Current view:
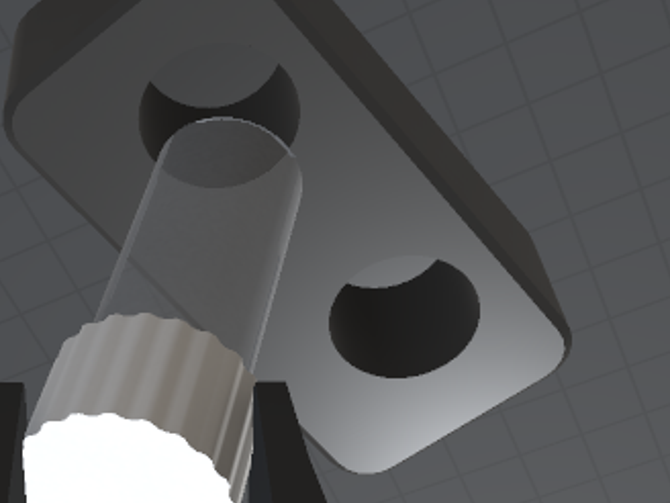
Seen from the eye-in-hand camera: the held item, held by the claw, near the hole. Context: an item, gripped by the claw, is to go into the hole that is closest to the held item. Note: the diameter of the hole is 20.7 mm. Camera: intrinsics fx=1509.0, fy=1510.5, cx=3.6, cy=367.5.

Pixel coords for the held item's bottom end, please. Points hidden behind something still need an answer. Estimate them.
[230, 174]

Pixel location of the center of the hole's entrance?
[218, 117]

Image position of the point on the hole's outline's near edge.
[210, 43]

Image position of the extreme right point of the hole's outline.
[299, 106]

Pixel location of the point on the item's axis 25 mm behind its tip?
[186, 305]

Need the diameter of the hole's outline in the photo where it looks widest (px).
162

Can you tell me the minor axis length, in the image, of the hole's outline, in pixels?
144

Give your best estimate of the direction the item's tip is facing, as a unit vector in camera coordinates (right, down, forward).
[0.30, -0.67, 0.68]

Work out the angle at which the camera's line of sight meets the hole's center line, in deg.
27

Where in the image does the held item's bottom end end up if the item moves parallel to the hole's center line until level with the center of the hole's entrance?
[224, 124]

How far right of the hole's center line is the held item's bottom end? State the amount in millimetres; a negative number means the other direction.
1

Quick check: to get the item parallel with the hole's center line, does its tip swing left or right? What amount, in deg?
15° left

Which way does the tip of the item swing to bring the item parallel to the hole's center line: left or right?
left

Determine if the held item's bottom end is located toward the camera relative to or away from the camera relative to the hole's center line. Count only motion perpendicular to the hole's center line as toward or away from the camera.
away

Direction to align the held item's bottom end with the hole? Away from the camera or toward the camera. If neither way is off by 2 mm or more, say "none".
none

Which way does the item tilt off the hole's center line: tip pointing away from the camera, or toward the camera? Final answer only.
toward
